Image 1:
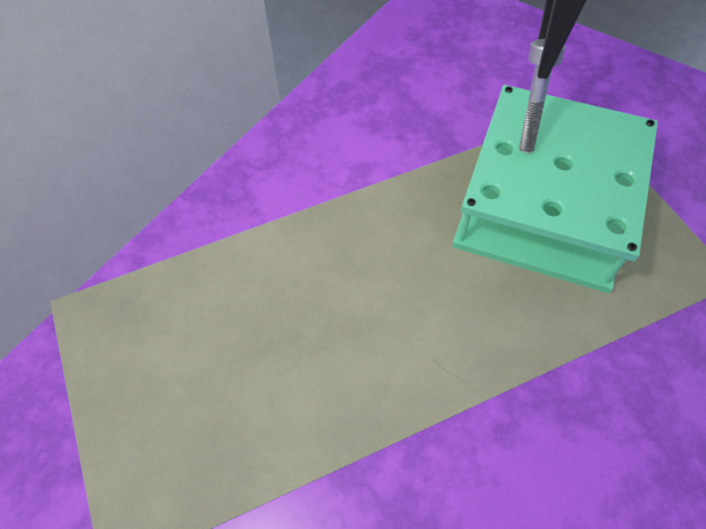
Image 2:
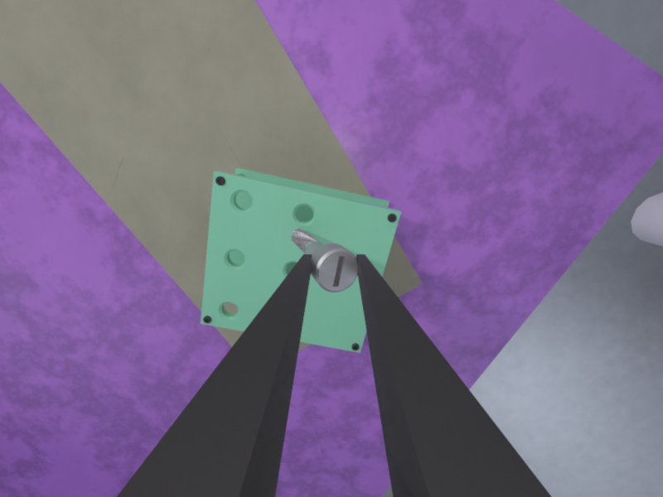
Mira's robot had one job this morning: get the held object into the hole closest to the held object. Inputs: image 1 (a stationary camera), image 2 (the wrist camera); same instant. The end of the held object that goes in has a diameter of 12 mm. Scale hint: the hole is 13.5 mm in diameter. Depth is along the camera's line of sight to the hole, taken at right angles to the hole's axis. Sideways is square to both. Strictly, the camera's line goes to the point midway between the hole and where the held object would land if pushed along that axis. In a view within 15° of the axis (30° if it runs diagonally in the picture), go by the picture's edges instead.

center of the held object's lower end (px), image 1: [526, 149]
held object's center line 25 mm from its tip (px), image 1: [532, 118]
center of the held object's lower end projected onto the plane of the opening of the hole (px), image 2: [299, 234]
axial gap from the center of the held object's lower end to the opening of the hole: 0.36 cm
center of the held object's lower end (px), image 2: [298, 236]

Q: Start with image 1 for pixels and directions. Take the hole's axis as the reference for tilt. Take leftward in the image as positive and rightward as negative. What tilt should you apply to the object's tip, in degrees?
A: 7°
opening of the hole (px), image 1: [505, 147]

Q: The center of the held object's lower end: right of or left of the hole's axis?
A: right
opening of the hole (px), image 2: [304, 214]
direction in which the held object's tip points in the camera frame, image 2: [-0.35, -0.25, 0.90]
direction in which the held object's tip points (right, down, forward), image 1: [0.00, 0.79, 0.62]
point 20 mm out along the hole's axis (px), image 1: [511, 128]
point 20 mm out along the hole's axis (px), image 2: [301, 220]
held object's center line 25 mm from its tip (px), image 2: [308, 244]

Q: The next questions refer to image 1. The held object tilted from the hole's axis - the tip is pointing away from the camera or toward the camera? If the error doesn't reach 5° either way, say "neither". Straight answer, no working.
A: toward

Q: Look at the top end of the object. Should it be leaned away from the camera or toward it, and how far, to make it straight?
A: Toward the camera, 20 degrees
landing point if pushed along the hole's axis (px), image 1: [525, 153]
